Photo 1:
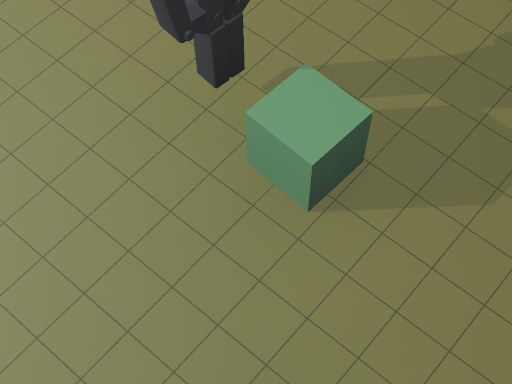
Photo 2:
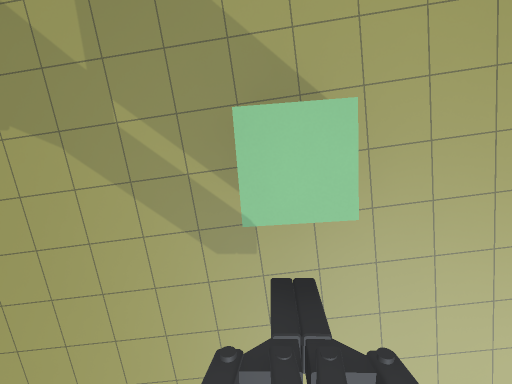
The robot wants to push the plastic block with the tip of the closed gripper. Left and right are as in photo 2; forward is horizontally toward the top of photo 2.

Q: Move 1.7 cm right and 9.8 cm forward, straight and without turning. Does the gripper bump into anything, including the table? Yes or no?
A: Yes

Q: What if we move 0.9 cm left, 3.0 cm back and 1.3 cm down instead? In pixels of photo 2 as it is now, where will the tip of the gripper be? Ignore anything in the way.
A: (270, 335)
